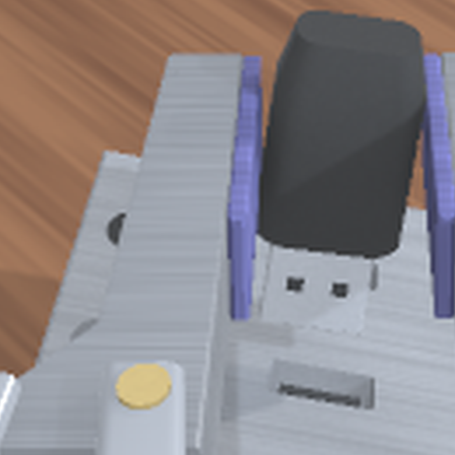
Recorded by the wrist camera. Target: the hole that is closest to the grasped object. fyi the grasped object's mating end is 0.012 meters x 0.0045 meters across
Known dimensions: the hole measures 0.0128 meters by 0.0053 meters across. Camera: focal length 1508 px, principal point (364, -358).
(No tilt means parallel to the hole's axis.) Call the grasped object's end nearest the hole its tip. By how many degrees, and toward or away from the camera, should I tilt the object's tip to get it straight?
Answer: 2 degrees, away from the camera.
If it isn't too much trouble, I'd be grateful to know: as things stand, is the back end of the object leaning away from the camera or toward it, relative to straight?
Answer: Away
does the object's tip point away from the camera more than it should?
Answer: no
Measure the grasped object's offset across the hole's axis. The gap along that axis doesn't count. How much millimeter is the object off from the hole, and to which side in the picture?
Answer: 3.1 mm to the left
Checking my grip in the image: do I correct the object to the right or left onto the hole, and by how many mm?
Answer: Right, 3.1 mm
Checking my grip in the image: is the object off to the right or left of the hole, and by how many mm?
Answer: Left, 3.1 mm
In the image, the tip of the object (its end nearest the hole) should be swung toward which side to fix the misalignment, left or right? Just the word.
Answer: left
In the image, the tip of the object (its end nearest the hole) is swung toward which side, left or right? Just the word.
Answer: right
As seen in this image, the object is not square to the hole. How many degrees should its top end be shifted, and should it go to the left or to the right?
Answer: 2 degrees, to the right
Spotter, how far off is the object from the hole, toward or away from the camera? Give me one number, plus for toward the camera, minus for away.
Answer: -3.0 mm
